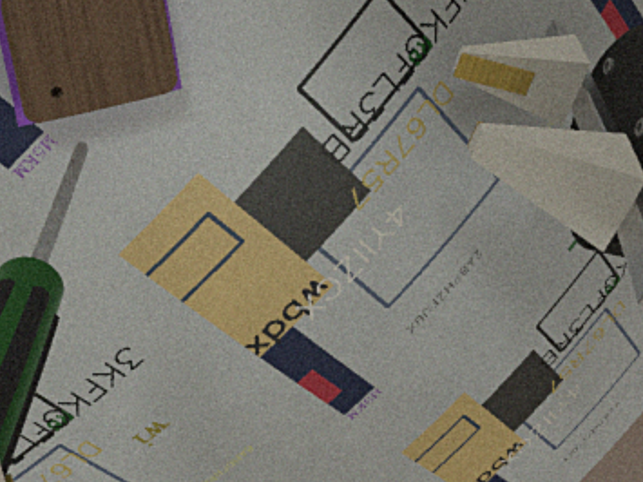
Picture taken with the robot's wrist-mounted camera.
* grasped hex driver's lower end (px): [82, 147]
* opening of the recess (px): [56, 92]
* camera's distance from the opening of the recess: 21.0 cm
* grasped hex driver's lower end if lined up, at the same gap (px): [73, 145]
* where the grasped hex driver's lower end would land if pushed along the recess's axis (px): [64, 94]
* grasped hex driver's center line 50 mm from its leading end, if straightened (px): [117, 253]

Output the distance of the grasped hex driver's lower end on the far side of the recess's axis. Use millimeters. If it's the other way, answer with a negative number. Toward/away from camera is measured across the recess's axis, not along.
1.2

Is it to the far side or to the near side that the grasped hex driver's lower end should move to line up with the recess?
near side

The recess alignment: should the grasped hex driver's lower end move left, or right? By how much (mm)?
left, 1.8 mm

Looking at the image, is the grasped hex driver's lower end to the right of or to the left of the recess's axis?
right

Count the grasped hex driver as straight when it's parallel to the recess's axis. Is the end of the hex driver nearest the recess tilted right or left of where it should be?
right

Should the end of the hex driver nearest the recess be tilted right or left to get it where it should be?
left

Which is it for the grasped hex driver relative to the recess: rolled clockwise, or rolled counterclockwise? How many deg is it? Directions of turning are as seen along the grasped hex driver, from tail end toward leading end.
Hard to tell from this view: probably between 4 degrees clockwise and 37 degrees counterclockwise. A closer look or another angle would help.
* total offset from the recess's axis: 2.1 mm
